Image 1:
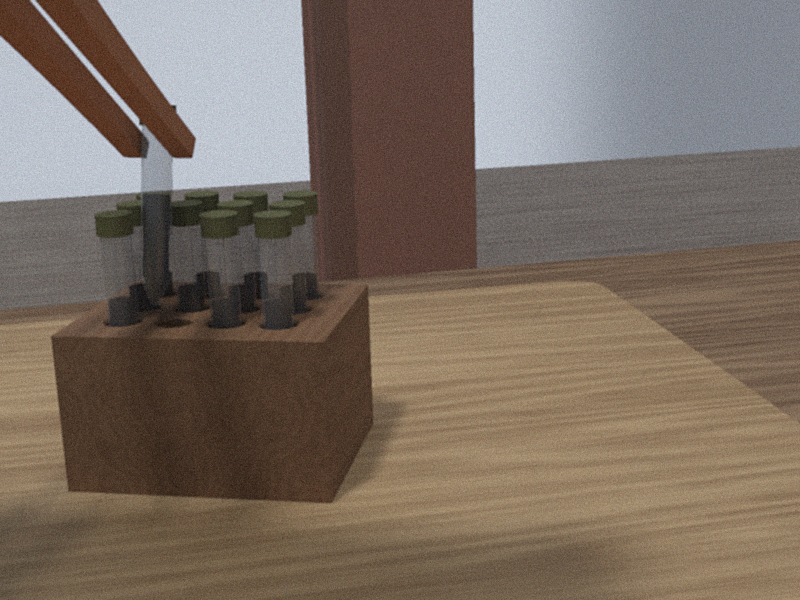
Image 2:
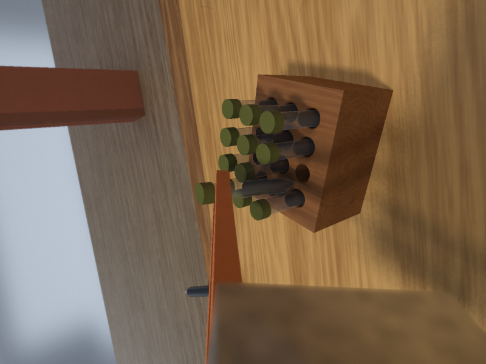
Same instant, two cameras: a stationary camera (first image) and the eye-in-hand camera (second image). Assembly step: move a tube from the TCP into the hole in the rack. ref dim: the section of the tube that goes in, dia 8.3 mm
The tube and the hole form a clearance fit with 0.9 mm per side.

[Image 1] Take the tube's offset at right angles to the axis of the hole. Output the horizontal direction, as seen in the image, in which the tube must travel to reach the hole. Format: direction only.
right
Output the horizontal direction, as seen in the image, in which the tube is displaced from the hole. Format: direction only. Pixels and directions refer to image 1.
left
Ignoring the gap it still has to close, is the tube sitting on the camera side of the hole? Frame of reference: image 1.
No
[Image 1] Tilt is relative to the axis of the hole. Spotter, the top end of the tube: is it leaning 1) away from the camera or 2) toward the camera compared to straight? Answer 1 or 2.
1
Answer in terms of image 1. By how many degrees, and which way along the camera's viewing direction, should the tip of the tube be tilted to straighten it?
7° away from the camera
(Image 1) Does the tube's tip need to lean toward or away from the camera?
It needs to lean away from the camera.
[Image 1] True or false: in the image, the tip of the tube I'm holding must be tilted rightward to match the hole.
True
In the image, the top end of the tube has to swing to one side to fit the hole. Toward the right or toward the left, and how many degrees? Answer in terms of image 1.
Toward the left, 6°
